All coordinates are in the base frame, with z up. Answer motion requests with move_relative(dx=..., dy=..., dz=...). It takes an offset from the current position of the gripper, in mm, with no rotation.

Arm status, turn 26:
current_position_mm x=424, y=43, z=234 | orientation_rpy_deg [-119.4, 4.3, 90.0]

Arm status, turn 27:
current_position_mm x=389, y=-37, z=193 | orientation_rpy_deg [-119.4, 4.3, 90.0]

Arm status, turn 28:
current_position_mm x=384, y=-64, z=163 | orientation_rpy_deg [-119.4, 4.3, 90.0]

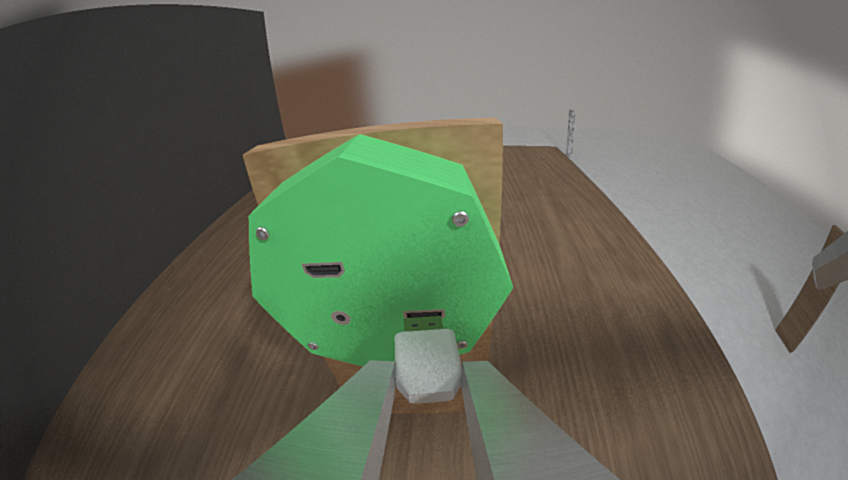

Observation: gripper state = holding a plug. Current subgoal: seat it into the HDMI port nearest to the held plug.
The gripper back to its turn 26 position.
move_relative(dx=40, dy=107, dz=71)

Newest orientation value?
[-119.4, 4.3, 90.0]

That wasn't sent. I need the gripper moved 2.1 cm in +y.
move_relative(dx=0, dy=21, dz=0)
